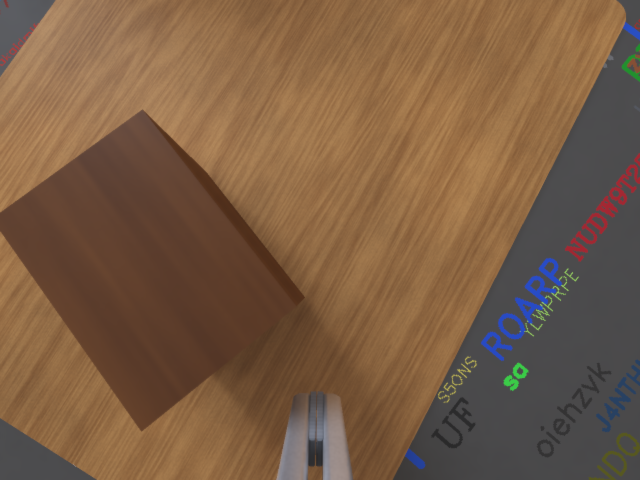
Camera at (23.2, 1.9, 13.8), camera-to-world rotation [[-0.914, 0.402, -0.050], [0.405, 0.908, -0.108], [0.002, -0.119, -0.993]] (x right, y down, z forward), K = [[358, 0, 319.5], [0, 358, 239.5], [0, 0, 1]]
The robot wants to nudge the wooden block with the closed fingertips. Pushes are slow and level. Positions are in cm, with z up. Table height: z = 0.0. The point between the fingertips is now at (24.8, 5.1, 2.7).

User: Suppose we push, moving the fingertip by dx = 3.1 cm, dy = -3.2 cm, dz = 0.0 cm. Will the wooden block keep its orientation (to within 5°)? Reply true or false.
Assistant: false

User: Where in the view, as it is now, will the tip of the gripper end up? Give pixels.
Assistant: (179, 348)

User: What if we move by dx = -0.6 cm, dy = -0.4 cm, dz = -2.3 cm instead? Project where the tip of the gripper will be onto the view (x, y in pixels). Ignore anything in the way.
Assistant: (328, 365)

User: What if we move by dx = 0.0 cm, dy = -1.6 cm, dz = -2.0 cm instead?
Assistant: (299, 343)
